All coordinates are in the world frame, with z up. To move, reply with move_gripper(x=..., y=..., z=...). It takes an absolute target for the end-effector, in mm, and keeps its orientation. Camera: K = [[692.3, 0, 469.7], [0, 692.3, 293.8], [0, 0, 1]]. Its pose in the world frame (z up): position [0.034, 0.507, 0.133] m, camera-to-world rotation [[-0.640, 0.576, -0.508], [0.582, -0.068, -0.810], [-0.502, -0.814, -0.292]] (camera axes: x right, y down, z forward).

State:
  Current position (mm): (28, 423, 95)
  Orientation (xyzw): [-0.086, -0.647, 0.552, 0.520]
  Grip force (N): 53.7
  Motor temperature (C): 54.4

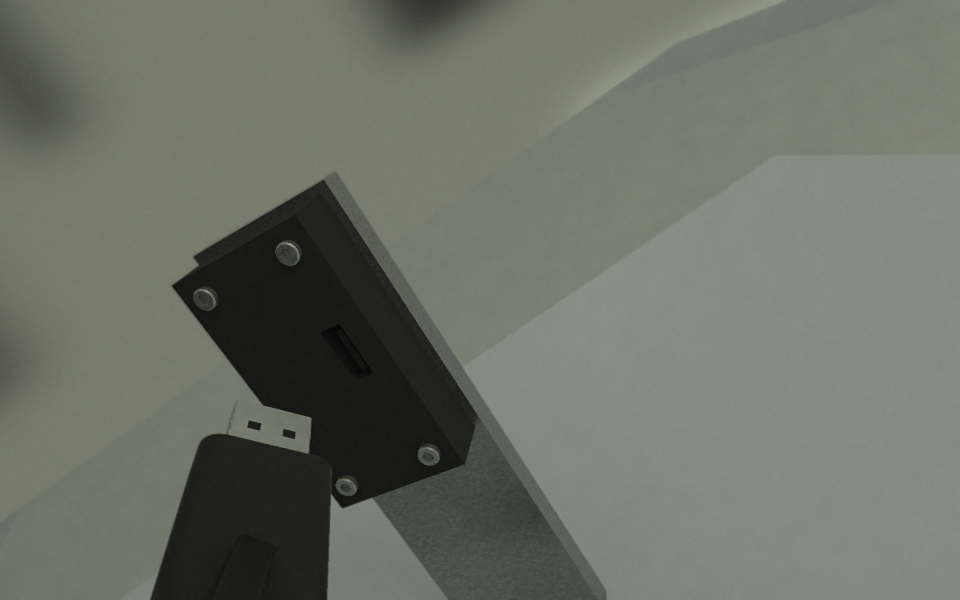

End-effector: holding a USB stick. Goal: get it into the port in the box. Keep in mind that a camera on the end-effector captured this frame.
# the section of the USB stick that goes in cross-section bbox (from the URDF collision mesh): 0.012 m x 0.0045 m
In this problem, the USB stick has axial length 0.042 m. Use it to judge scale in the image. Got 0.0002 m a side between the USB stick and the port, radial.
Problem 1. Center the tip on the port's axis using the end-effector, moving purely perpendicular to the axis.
move_gripper(x=29, y=422, z=90)

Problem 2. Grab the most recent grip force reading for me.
53.7 N

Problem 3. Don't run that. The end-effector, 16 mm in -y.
move_gripper(x=28, y=407, z=95)
